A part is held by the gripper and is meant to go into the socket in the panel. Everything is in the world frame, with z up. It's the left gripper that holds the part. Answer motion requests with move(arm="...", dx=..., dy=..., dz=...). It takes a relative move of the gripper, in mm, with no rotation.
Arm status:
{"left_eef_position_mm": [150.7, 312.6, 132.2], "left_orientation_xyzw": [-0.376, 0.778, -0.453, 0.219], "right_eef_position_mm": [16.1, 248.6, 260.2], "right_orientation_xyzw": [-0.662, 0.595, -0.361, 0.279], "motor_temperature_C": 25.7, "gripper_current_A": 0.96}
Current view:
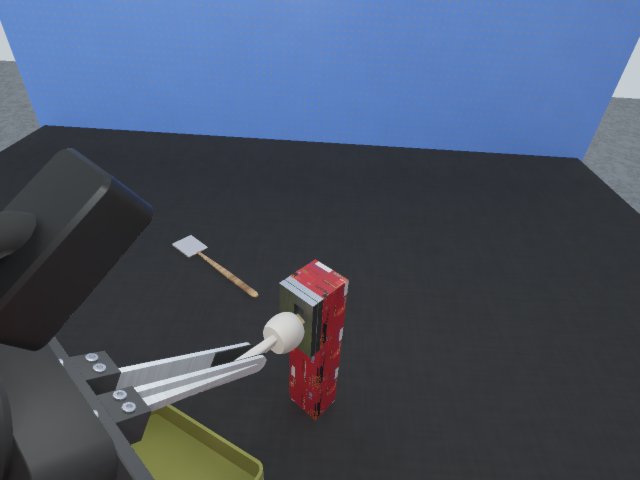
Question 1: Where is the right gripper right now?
[16.1, 248.6, 260.2]
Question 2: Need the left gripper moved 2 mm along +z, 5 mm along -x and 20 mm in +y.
move(arm="left", dx=-5.0, dy=20.0, dz=2.0)
